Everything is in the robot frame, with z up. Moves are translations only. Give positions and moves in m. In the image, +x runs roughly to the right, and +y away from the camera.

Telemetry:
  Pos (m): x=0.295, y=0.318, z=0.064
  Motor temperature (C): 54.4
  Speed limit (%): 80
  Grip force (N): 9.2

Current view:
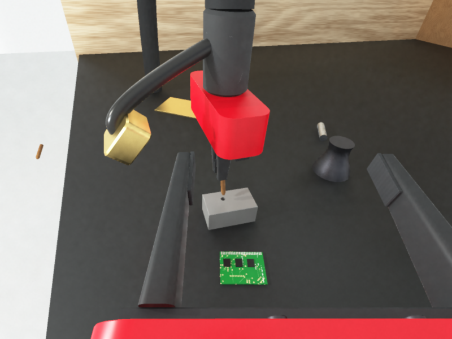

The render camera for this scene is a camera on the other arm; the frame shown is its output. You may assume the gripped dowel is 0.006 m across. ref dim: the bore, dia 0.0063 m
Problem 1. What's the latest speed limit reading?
80%

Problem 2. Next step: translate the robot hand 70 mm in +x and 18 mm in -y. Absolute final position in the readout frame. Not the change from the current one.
x=0.365, y=0.300, z=0.064
